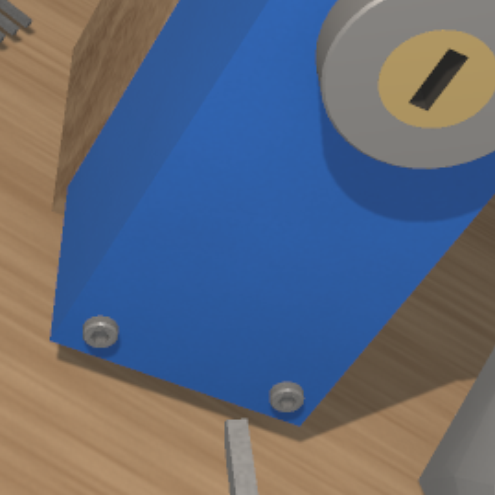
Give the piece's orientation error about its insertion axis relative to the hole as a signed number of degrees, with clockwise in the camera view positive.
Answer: -27°

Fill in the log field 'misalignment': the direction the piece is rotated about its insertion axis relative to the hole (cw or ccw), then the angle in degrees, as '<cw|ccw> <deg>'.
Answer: ccw 27

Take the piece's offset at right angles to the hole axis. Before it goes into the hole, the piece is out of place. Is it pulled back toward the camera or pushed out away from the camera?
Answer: Pushed out

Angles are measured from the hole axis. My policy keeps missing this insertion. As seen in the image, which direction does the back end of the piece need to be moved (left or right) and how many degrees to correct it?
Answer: Left, 4 degrees

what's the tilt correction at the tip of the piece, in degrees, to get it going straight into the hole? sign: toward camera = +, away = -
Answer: +10°

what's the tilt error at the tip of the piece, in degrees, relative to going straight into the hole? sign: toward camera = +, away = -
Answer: -10°

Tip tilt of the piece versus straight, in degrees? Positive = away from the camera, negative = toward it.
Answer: +10°

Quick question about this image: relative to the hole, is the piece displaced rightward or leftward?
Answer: It's displaced leftward.

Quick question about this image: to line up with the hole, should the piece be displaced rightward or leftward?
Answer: It should be displaced rightward.

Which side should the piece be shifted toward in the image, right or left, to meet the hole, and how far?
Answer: Right, 29.9 mm
